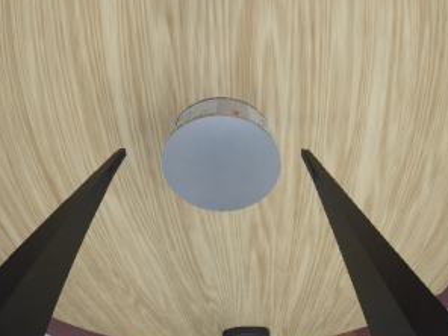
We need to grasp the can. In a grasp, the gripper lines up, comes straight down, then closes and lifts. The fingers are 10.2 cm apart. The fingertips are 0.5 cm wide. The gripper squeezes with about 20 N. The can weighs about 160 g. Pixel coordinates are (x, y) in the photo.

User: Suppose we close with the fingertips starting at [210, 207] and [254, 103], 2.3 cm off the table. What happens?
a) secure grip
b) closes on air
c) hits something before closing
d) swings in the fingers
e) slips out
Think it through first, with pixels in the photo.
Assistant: Way in: clear.
The fingers overlap it by 1.2 cm from their tips.
Width at the pads: 8.3 cm
Once gripped, the pads press on it about 5° from head-on.
Weight: about 160 g
Center of mass: [221, 156], 0.7 cm horizontally from the middle of where it's gripped
The pads can hold that.
Answer: a
